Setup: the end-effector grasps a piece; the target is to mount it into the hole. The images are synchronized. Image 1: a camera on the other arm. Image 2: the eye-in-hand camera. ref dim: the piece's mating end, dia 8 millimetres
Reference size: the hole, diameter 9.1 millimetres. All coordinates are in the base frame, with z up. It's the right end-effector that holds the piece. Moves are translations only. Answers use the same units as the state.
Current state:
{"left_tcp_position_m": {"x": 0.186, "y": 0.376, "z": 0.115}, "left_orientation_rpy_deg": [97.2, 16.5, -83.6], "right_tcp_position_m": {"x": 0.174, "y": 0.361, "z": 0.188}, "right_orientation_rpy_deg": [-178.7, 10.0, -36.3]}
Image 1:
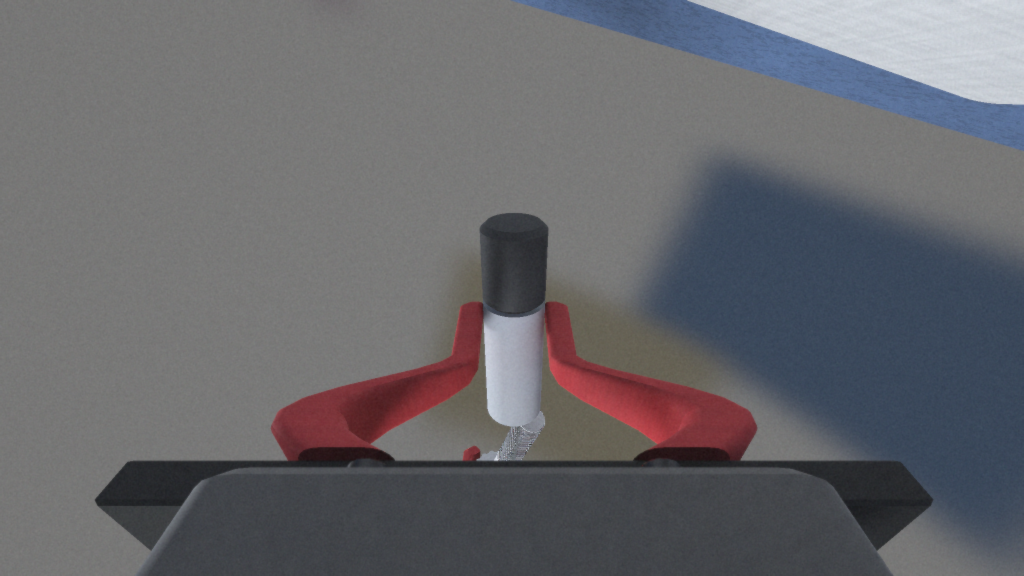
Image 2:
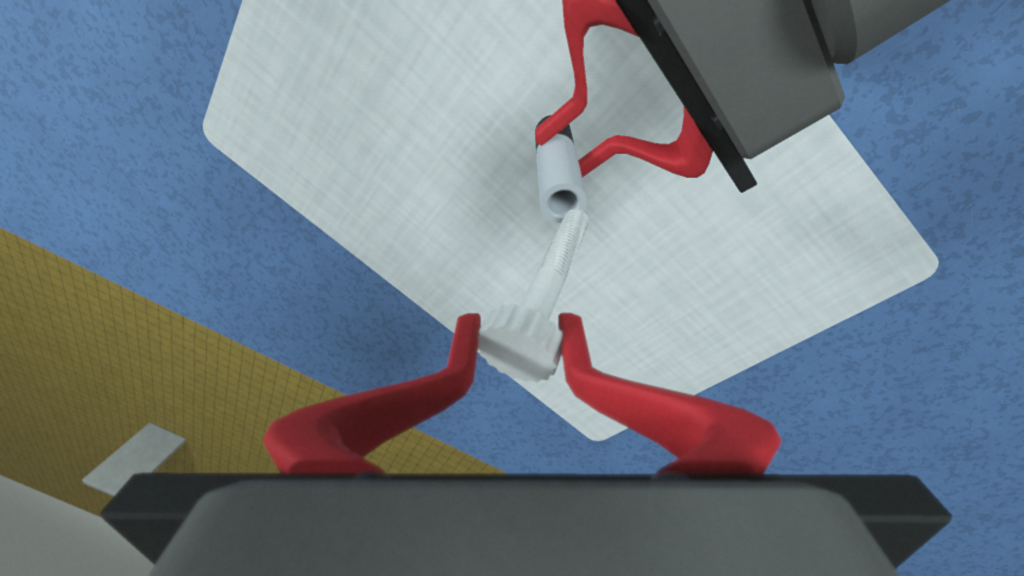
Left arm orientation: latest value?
[97.2, 16.5, -83.6]

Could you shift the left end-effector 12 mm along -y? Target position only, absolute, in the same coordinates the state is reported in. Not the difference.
{"x": 0.186, "y": 0.364, "z": 0.115}
